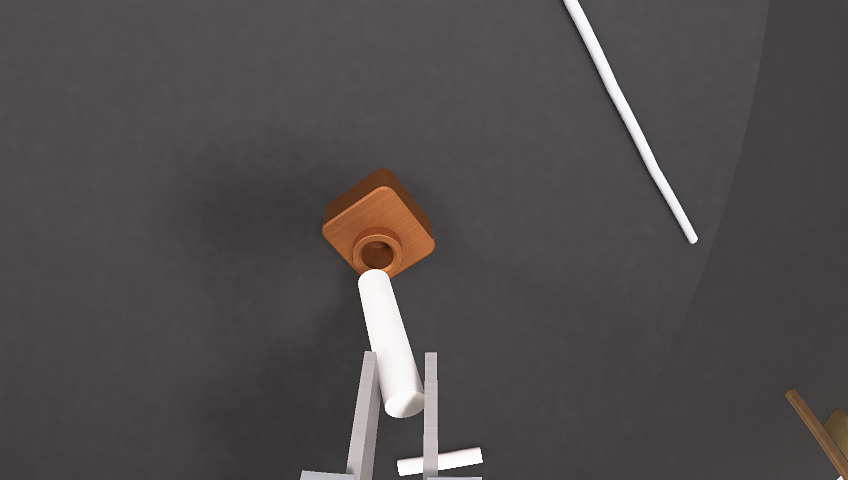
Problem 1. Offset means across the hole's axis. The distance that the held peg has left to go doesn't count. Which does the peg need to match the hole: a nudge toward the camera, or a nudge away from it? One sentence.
It needs a nudge toward the camera.
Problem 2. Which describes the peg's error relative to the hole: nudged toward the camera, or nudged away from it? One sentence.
It's nudged away from the camera.
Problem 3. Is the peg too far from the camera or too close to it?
Too far from the camera, by 1.3 mm.
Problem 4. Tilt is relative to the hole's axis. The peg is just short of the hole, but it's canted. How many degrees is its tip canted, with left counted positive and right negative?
+8.0°
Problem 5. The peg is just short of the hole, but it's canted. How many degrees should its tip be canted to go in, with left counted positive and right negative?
-8.0°
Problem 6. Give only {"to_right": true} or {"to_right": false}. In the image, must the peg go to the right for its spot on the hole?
{"to_right": true}
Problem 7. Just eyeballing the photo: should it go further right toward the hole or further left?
It should go further right.
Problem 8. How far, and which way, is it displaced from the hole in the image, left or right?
1.9 mm left
